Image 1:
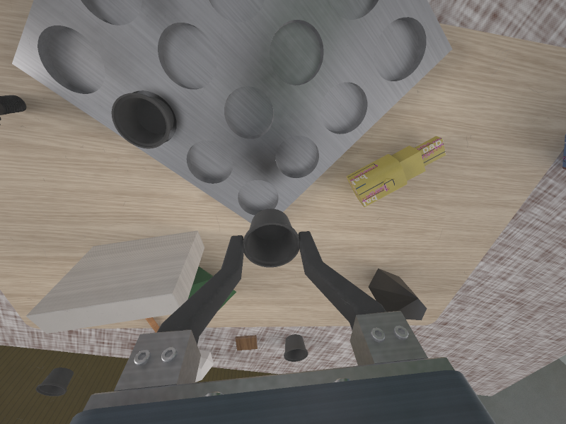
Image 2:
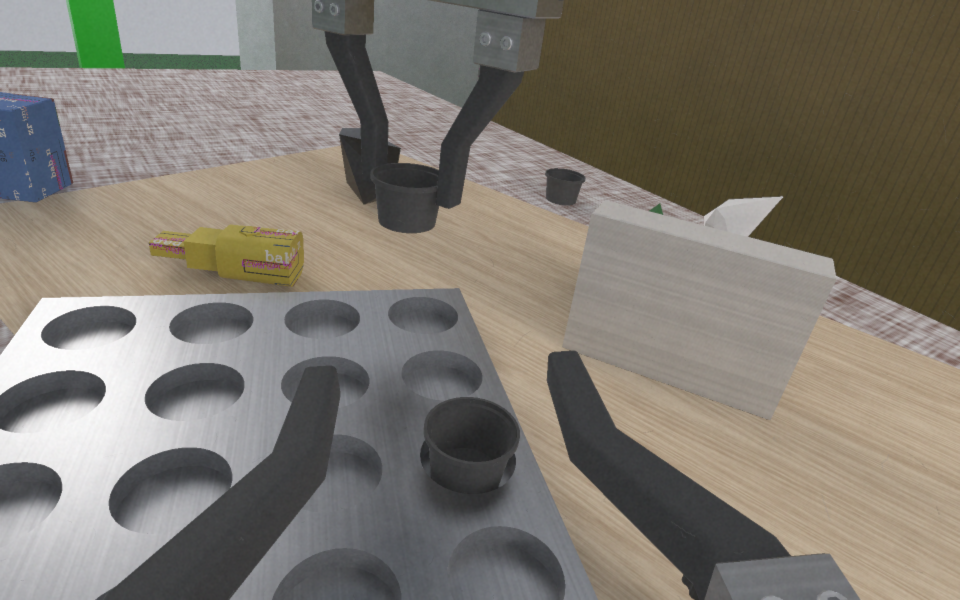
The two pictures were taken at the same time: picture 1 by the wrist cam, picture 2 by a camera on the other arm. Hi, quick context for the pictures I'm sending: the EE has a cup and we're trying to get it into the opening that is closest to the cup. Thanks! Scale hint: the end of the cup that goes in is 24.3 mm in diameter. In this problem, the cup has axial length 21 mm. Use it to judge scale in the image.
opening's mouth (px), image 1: [258, 198]
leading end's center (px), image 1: [270, 225]
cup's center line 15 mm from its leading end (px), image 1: [271, 240]
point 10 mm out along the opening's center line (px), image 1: [258, 204]
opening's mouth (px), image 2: [423, 314]
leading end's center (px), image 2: [407, 221]
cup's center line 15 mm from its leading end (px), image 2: [409, 188]
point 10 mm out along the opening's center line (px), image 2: [424, 296]
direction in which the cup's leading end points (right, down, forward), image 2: [-0.12, 0.87, 0.49]
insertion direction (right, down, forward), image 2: [-0.12, 0.87, 0.49]
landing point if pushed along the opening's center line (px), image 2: [401, 312]
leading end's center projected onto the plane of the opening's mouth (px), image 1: [268, 192]

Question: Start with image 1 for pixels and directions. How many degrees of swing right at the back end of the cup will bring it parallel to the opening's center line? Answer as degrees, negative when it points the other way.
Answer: 0

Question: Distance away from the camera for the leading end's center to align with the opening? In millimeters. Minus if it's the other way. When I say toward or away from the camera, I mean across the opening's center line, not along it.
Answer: 5.6

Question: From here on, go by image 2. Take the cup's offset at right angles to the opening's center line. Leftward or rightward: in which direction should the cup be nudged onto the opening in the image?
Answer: Rightward

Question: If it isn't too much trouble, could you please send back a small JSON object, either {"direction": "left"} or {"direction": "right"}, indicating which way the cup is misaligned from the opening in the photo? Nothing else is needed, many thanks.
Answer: {"direction": "left"}

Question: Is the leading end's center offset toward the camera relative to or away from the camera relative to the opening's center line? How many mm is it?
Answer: 0.9 mm away
